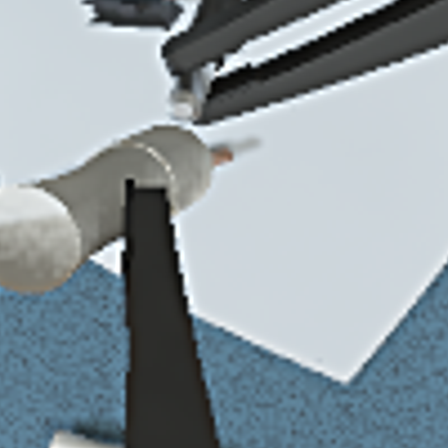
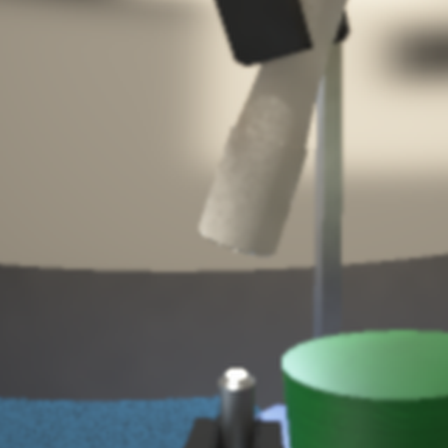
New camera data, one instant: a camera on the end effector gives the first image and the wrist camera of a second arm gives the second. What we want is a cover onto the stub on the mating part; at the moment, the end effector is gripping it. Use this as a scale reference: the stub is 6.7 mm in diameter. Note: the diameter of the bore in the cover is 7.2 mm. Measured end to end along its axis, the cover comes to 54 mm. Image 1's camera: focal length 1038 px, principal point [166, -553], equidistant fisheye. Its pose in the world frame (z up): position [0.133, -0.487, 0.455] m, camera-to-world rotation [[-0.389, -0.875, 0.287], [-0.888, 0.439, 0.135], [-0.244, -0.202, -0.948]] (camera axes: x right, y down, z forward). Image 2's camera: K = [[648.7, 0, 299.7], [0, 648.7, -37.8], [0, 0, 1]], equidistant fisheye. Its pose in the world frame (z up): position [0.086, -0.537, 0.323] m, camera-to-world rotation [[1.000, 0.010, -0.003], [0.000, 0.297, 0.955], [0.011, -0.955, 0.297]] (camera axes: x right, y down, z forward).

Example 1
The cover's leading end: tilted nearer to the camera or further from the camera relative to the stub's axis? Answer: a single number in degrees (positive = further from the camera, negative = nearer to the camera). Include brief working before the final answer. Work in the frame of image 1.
Leading end at [169, 166]
50 mm back along its center line: [36, 233]
If it were straight, that would be at [104, 339]
The difference has a component of 66.9 px nearer to the camera
At about 6.72 px/mm, that's 66.9 / 6.72 = 10.0 mm
Its rear end leans asin(10.0 / 50) = 12° that way, so its leading end points further from the camera
=> 12

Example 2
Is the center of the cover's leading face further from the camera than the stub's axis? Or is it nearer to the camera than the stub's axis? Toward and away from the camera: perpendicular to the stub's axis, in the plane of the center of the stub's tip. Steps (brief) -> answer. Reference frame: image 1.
Image 1: leading end at [169, 166], stub at [182, 110]
Image 2: leading end at [236, 242], stub at [236, 374]
Let g be the gap along the axis, d the offset away from image 1's camera, and s the offset to the right in image 1
s ≈ 1.1 mm
In image 1 it looks 9.4 mm out along the axis: 0.4 g + 0.91 d - 0.01 s = 9.4
In image 2 it looks 23.8 mm out along the axis: 0.91 g + 0.31 d - 0.3 s = 23.8
Solving: g = 27.0 mm, d = -1.5 mm
=> nearer
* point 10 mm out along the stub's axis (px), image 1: [174, 131]
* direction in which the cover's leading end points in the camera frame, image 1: [0.29, 0.47, 0.83]
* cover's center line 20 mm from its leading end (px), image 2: [270, 136]
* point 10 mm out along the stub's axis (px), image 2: [235, 327]
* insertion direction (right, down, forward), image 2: [0.00, 0.98, -0.19]
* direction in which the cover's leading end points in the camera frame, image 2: [-0.30, 0.93, -0.23]
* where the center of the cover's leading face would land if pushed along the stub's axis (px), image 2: [238, 378]
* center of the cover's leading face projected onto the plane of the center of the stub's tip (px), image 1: [191, 104]
